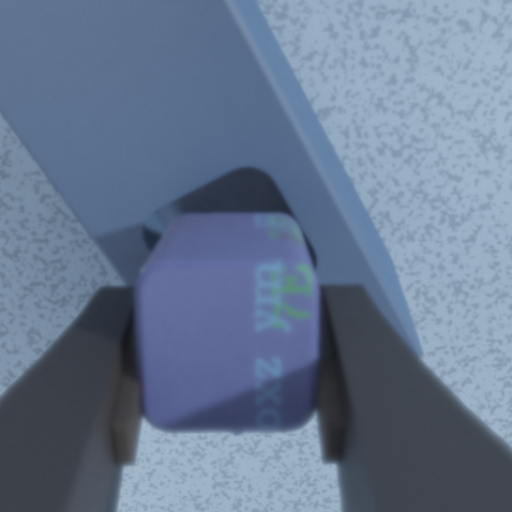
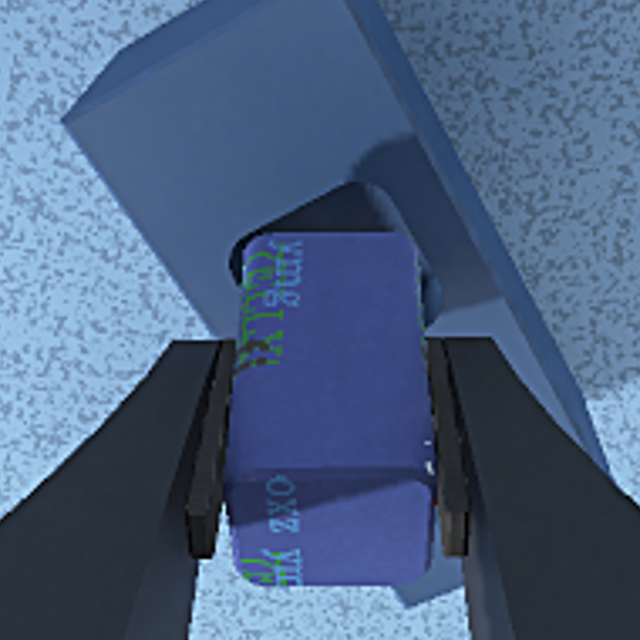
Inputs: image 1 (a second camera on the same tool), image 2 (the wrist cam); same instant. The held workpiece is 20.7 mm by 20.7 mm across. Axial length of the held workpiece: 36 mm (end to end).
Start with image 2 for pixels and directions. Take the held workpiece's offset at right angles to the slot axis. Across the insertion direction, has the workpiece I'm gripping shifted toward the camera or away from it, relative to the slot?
It has shifted toward the camera.
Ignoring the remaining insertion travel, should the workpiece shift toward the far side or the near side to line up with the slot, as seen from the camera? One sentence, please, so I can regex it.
It should shift toward the far side.
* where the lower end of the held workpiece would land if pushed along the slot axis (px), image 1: [234, 258]
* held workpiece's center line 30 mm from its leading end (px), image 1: [228, 335]
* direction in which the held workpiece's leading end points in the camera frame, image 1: [0.01, -0.24, 0.97]
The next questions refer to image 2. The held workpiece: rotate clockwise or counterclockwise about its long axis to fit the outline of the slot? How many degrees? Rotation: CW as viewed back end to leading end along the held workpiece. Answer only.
counterclockwise, 28°
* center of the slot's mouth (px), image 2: [337, 283]
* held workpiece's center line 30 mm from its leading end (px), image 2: [332, 490]
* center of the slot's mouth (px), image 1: [230, 248]
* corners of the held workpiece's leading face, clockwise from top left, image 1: [171, 218], [295, 217], [295, 336], [174, 337]
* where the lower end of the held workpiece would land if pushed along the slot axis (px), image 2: [332, 270]
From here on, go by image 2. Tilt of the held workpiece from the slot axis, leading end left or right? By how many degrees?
left, 1°
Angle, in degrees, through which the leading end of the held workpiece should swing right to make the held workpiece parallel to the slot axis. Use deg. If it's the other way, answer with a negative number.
+1
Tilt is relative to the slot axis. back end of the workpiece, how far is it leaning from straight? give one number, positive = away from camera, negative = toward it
+16°
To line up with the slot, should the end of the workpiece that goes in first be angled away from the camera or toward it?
away
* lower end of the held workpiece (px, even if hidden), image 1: [234, 278]
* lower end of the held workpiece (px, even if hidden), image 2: [332, 292]
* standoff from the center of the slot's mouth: 6.4 mm
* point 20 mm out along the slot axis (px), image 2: [335, 360]
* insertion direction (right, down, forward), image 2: [0.00, -0.49, 0.87]
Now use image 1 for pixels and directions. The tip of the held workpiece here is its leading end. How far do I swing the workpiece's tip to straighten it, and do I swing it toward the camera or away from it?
16°, toward the camera
